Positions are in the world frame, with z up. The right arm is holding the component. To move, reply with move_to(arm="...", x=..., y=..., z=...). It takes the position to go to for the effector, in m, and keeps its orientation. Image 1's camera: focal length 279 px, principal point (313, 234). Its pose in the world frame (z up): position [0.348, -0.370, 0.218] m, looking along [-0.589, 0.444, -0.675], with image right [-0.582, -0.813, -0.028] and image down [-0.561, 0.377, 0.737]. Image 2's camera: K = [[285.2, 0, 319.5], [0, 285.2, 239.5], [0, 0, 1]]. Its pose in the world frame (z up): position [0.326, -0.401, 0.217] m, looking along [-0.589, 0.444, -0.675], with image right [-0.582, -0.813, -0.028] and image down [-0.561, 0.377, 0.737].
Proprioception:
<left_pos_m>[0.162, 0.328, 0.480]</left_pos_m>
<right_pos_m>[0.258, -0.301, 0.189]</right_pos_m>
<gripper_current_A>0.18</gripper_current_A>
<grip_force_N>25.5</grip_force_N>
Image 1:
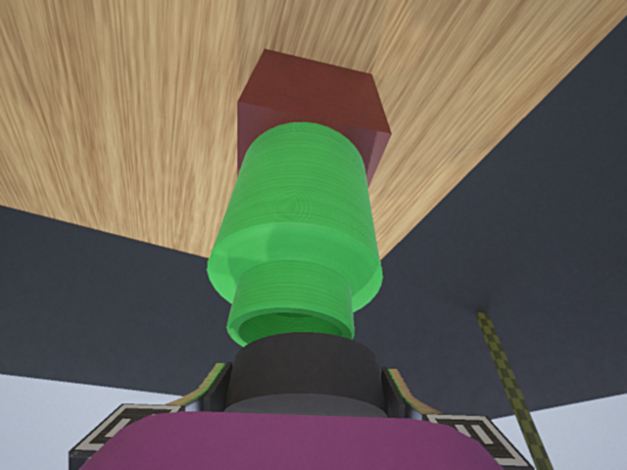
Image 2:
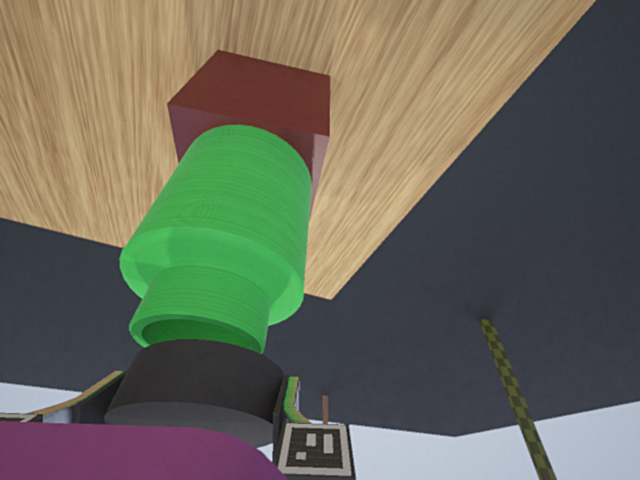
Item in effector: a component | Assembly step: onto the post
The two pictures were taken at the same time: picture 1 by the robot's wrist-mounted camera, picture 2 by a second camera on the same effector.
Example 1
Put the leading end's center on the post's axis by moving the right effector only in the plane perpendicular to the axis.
move_to(arm="right", x=0.266, y=-0.299, z=0.189)
